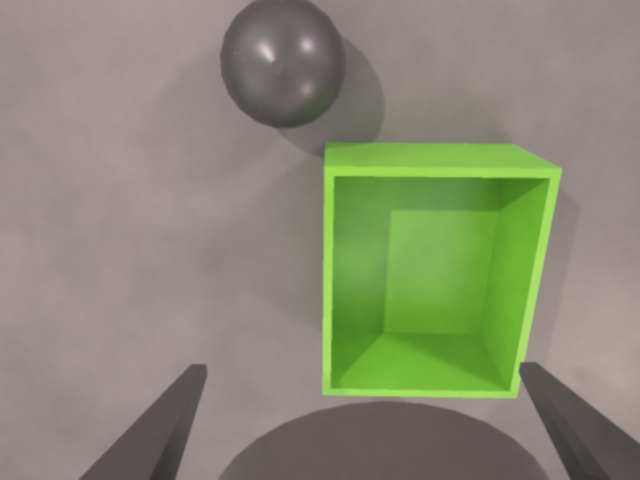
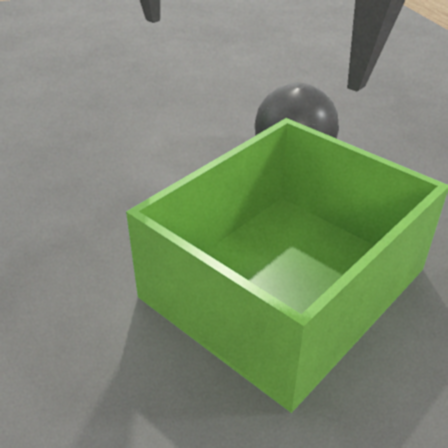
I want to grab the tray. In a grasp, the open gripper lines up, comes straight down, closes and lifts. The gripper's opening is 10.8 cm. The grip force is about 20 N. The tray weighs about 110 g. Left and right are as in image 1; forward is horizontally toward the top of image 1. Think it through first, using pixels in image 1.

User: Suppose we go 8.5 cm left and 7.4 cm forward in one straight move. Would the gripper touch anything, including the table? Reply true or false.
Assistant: Path of the gripper's tip: (361, 367) to (80, 155)
Height above the table: 11.6 cm to 11.6 cm
Nothing is in the way.
Answer: false
